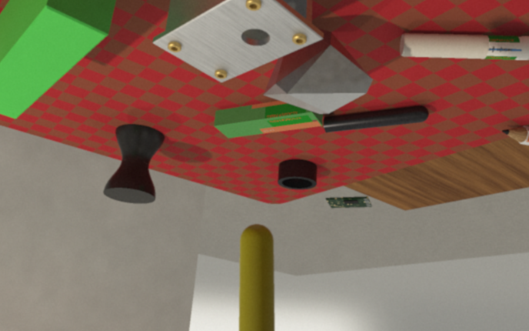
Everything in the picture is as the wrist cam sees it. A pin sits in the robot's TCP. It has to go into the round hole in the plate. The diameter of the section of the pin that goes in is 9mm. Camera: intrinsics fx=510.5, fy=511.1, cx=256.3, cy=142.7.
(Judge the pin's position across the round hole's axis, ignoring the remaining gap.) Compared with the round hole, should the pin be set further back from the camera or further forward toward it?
Further back
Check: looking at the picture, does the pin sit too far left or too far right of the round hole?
Too far right
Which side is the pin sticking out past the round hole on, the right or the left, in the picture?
right
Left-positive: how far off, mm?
-5 mm
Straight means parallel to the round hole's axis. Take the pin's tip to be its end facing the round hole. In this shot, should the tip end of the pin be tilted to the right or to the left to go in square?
It should be tilted to the right.
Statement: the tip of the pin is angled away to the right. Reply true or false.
false
